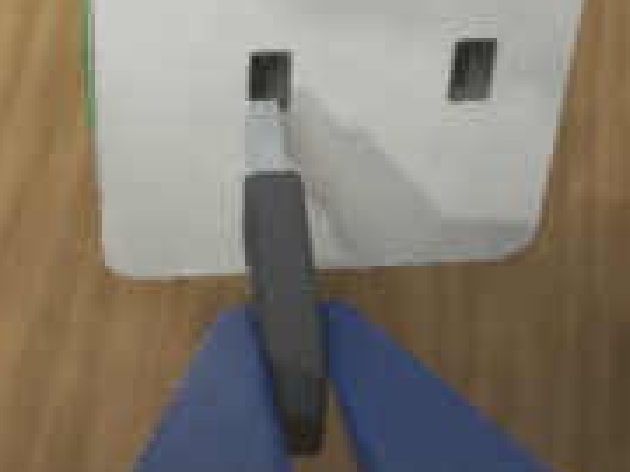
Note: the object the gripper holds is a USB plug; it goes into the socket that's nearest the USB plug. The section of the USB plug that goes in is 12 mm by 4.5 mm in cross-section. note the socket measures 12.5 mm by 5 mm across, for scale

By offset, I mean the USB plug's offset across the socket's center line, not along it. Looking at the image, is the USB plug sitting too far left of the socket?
Yes

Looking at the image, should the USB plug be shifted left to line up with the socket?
No

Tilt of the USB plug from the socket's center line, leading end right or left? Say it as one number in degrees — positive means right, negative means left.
2

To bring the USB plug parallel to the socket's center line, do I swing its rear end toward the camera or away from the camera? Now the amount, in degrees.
8 degrees toward

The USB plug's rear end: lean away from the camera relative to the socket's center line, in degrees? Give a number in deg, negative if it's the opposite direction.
8

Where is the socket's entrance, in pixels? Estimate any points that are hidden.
[268, 82]

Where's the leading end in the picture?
[260, 122]

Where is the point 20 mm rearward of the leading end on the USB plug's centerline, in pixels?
[277, 256]

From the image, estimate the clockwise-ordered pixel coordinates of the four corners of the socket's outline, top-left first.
[252, 54], [288, 52], [285, 110], [249, 112]

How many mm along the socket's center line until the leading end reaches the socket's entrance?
6.9 mm

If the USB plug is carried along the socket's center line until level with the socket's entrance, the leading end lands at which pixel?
[253, 82]

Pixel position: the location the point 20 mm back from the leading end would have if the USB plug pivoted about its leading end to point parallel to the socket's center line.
[280, 244]
